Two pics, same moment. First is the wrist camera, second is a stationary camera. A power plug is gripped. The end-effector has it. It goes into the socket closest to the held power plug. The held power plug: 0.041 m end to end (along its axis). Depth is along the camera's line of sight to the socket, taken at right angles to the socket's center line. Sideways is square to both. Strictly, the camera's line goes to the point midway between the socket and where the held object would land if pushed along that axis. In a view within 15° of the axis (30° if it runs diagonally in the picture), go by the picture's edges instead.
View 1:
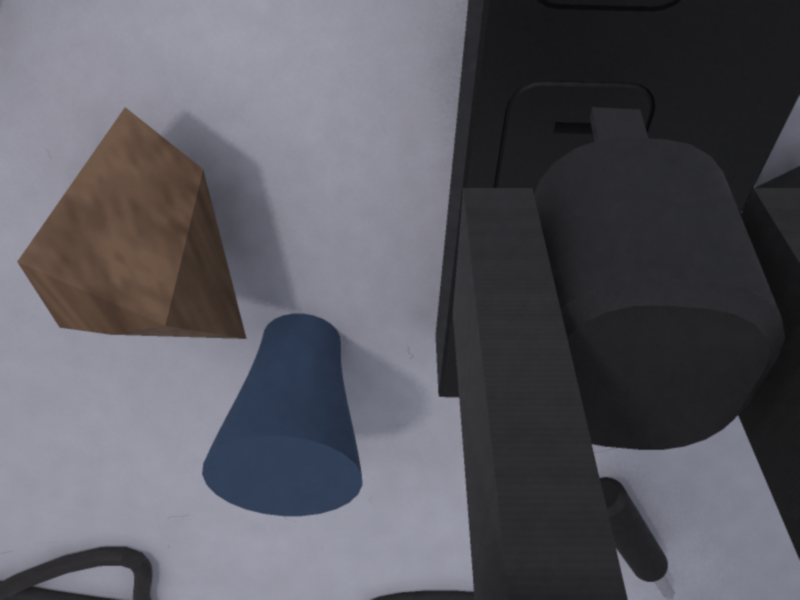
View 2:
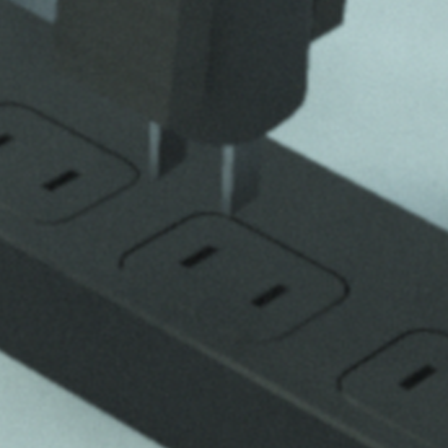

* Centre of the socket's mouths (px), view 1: (567, 163)
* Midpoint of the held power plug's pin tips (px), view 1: (604, 152)
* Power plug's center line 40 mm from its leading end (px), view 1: (647, 375)
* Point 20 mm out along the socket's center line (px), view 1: (592, 245)
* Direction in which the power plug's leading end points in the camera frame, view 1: [0.11, -0.71, 0.69]
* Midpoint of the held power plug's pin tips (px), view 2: (203, 187)
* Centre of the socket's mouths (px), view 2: (234, 276)
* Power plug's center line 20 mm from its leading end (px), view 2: (208, 67)
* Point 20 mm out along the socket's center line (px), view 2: (249, 152)
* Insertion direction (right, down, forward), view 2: [-0.09, 0.76, 0.64]
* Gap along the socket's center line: 9.5 mm
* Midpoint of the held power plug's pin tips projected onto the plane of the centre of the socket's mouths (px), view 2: (197, 245)
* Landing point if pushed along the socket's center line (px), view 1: (590, 117)
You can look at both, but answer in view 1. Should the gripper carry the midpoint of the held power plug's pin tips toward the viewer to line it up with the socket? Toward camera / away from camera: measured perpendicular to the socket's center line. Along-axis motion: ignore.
No
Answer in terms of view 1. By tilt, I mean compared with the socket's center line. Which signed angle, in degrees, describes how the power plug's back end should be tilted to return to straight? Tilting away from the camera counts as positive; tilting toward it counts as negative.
+3°
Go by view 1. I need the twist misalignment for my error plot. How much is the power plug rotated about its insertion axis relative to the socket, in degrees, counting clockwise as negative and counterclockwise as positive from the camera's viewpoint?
2°
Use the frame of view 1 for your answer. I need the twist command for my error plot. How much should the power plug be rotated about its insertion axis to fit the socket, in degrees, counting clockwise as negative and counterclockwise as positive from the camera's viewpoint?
-2°
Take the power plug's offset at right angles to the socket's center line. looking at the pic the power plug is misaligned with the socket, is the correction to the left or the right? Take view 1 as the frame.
to the left
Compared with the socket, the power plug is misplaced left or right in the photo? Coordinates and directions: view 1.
Right
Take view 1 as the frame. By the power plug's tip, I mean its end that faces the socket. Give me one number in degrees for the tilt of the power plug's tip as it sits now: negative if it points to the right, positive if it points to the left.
-5°
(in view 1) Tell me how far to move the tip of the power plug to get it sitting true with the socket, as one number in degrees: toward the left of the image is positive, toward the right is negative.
5°
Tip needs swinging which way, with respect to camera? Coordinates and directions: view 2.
Toward the camera.
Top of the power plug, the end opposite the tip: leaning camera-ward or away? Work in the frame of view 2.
Camera-ward
